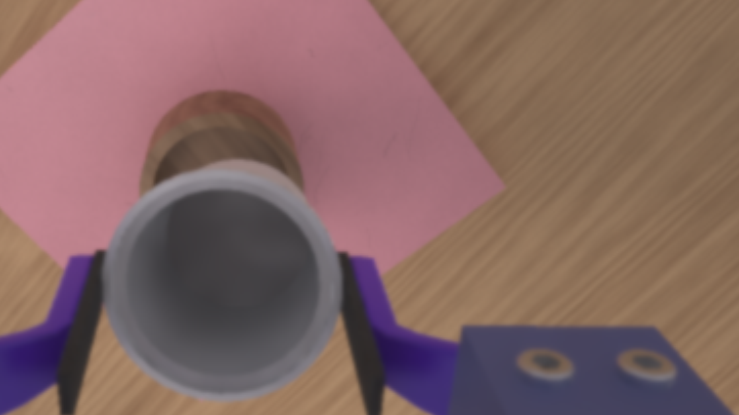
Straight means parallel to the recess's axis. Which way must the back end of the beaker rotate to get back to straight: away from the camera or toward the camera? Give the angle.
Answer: Away from the camera, 11.8°

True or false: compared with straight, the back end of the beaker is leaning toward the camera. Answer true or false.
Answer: true

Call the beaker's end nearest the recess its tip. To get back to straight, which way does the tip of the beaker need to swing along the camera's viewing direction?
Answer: Toward the camera

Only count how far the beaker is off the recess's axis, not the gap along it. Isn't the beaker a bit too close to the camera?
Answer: Yes

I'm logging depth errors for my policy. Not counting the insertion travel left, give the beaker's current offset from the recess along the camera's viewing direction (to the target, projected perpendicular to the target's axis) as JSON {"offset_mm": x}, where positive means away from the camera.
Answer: {"offset_mm": -4.8}

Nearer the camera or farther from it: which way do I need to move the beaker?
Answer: Farther from it.

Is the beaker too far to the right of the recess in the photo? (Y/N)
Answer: Y

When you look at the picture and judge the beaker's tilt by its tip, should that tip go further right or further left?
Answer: The tip should go further left.

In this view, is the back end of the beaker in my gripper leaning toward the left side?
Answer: Yes

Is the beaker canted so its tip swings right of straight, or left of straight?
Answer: Right
